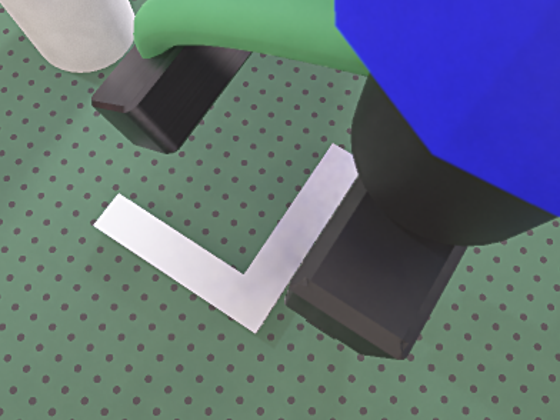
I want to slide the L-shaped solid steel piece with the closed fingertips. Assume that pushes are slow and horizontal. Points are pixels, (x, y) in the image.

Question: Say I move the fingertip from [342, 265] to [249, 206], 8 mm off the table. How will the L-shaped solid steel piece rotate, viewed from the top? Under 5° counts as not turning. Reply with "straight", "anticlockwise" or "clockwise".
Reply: anticlockwise
